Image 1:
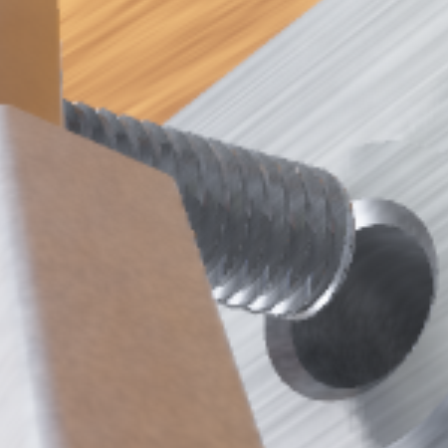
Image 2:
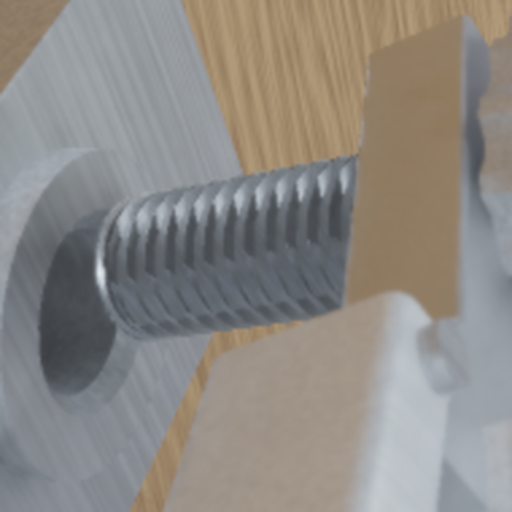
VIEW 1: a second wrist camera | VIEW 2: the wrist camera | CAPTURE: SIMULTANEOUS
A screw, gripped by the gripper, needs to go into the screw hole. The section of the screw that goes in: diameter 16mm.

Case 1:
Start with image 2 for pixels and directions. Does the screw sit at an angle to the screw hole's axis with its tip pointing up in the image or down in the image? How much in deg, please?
down, 9 degrees
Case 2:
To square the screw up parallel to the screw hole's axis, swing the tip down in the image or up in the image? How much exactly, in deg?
up, 9 degrees
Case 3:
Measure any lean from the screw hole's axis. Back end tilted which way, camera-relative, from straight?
Toward the camera.
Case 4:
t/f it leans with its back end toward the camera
true
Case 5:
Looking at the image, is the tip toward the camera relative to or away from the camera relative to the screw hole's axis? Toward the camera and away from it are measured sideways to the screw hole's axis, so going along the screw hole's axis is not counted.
away
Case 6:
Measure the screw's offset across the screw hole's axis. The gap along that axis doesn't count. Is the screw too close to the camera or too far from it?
Too far
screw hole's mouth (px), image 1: (348, 297)
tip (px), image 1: (309, 245)
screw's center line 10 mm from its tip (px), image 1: (229, 225)
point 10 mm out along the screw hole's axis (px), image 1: (285, 259)
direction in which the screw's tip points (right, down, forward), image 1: [0.85, 0.26, 0.45]
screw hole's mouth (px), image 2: (95, 311)
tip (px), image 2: (140, 267)
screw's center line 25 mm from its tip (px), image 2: (329, 237)
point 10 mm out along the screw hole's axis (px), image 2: (180, 316)
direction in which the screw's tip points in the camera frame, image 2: [-0.86, 0.22, 0.45]
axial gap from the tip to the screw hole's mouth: 3.0 mm
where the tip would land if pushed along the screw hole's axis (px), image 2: (116, 266)
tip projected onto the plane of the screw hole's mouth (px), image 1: (327, 257)
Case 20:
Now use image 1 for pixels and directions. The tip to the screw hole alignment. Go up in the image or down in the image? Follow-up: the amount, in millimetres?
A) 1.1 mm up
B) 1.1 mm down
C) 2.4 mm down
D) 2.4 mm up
C
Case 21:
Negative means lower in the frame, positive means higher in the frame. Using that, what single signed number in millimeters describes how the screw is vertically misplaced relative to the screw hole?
+2.4 mm
